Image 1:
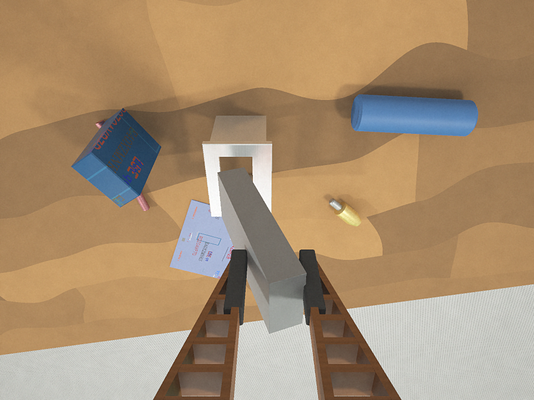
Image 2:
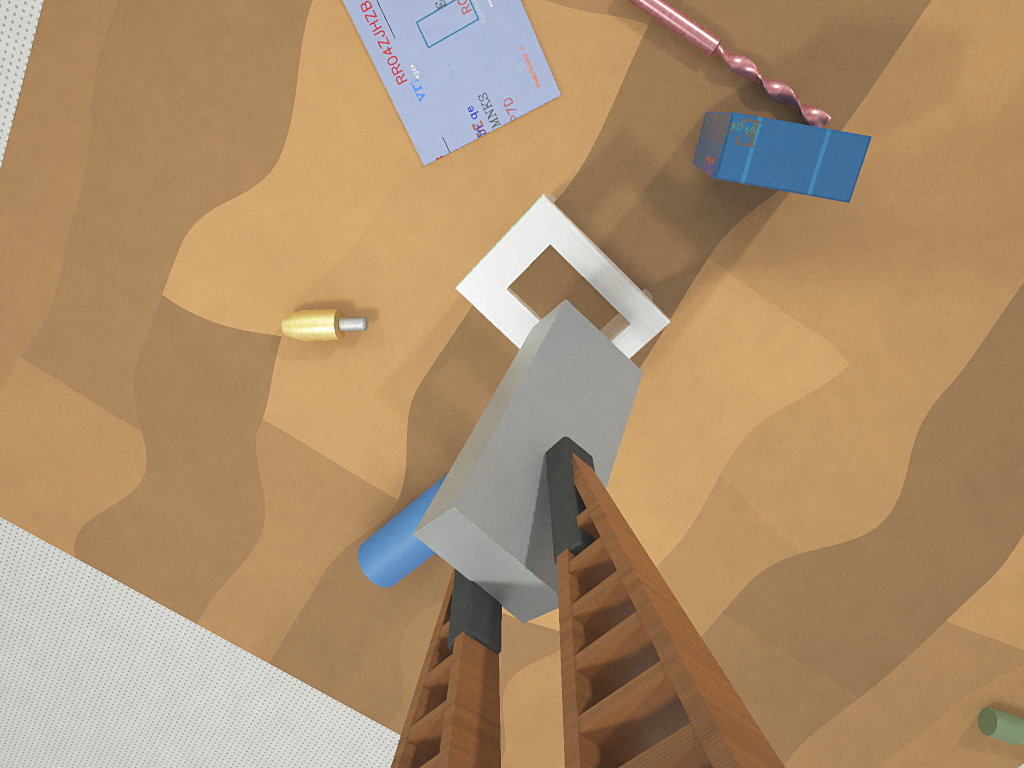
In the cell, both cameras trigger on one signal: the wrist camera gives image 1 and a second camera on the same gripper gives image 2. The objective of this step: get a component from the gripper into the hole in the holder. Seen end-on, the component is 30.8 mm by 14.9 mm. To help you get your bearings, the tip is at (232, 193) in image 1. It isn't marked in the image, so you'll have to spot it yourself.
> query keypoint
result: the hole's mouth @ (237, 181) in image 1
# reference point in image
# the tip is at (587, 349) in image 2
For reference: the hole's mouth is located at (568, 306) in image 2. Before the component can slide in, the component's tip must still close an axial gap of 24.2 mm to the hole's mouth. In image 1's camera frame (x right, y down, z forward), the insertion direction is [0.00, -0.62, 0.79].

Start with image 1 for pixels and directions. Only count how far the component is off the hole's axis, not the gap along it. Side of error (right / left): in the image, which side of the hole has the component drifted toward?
Left
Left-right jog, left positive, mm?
-1.7 mm
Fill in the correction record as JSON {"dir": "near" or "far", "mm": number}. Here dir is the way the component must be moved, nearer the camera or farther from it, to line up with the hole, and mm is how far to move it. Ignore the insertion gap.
{"dir": "far", "mm": 9.1}
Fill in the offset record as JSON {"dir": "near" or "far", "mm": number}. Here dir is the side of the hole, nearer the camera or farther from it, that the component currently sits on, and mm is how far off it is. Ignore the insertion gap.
{"dir": "near", "mm": 9.1}
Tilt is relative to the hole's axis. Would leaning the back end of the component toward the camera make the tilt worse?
Yes
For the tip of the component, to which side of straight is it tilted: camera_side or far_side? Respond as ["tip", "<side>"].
["tip", "far_side"]
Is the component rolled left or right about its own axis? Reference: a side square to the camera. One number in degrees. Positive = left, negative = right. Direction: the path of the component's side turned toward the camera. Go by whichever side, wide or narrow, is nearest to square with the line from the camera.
-17
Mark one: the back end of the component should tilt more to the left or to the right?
left
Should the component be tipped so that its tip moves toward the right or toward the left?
Its tip should move toward the right.
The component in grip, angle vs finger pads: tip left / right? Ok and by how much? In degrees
20° left
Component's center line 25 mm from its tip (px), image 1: (245, 219)
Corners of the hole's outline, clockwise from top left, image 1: (218, 156), (252, 156), (253, 203), (223, 203)
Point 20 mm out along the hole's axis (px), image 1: (234, 201)
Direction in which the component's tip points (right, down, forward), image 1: [-0.34, -0.55, 0.76]
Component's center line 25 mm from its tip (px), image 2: (564, 401)
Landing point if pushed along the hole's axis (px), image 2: (589, 325)
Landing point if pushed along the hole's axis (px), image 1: (235, 168)
